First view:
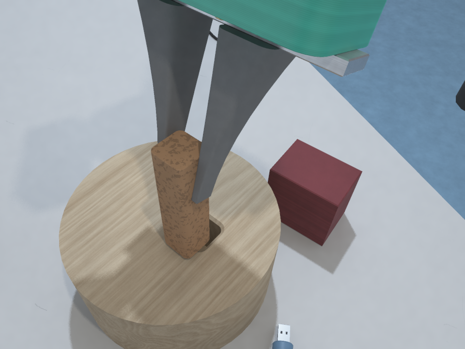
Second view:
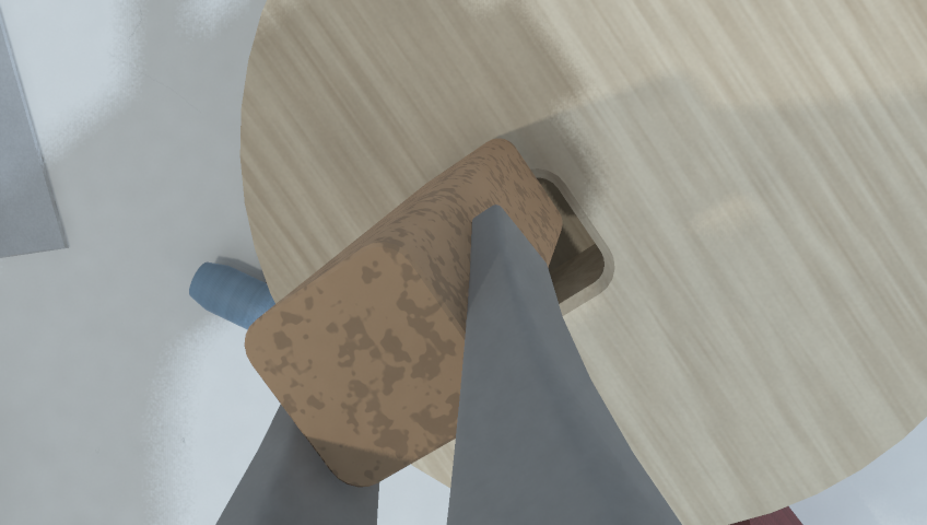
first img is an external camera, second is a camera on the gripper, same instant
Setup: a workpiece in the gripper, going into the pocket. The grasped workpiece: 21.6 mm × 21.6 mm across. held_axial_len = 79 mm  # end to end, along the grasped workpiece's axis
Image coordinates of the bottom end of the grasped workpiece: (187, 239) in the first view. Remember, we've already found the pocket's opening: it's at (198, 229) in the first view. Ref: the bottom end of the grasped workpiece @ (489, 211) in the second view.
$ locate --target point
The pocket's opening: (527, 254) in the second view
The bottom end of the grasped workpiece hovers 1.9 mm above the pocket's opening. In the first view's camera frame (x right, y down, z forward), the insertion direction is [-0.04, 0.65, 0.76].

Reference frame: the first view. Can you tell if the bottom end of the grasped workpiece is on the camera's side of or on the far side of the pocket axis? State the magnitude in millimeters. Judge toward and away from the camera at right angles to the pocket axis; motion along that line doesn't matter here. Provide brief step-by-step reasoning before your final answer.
The first view: tip at (187, 239), pocket at (198, 229)
The second view: tip at (489, 211), pocket at (527, 254)
Let g be the gap along the axis, d the offset away from the first view's camera, and s the offset to the right in the first view
s ≈ -7.5 mm
In the first view it looks -5.9 mm out along the axis: 0.54 g + 0.84 d + 0.02 s = -5.9
In the second view it looks -10.2 mm across the axis (right is positive): 0.93 d + 0.37 s = -10.2
Solving: g = 1.8 mm, d = -8.0 mm
Final answer: 8.0 mm to the camera's side
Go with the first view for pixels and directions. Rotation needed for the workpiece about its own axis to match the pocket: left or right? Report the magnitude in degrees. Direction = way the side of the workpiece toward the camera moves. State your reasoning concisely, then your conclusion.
Across its tip, its midline runs from (175, 250) to (199, 228)
Matched to the pocket, that would run from (175, 251) to (199, 228)
So it's rolled about 1° left
Final answer: 1° right
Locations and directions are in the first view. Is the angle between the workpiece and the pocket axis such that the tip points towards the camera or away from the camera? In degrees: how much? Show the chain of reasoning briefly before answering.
If it were straight, the workpiece would be seen about 31° from end-on
It's seen about 33° from end-on
Its rear end leans 33 - 31 = 2° away from the camera, so its tip points towards the camera
Final answer: 2° towards
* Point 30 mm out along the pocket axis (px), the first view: (197, 201)
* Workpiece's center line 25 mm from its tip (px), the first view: (185, 215)
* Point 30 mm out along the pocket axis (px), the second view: (498, 301)
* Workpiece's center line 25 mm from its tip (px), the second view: (464, 243)
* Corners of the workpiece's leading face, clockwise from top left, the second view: (410, 194), (504, 129), (570, 228), (475, 288)
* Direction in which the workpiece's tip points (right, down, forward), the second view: [0.17, -0.26, 0.95]
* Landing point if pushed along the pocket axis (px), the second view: (491, 209)
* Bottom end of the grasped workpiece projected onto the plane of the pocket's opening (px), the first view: (187, 241)
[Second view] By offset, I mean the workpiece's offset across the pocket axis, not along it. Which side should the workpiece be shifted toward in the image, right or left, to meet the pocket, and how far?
Right, 6.9 mm
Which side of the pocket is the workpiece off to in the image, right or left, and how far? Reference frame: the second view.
Left, 6.9 mm
